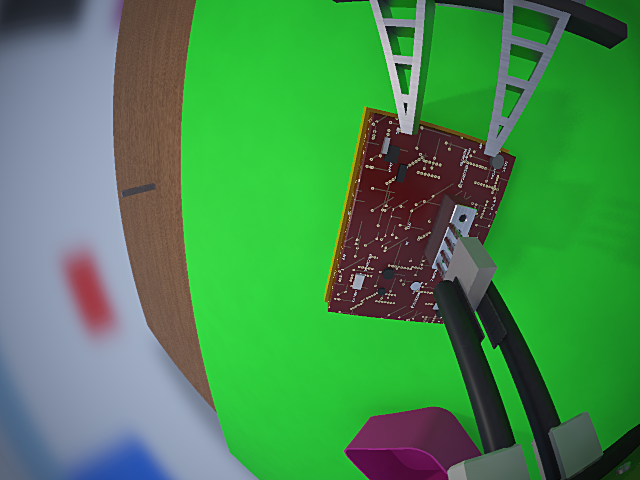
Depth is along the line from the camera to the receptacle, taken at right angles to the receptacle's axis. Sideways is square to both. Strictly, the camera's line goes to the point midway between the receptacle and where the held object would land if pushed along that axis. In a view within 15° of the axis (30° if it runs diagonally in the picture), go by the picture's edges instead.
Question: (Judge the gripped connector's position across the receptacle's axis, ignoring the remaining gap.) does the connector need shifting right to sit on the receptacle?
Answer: yes
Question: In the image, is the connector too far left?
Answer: Yes
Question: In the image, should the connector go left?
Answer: No
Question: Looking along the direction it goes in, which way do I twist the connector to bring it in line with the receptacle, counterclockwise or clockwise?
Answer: Twist it 9.5° clockwise.
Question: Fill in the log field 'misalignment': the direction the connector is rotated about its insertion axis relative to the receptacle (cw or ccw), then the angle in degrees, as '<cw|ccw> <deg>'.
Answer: ccw 9.5
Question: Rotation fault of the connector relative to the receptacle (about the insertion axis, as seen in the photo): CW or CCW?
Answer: CCW
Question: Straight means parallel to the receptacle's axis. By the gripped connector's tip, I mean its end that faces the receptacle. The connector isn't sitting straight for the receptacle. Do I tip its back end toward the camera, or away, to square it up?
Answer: Toward
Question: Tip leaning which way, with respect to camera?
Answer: Toward the camera.
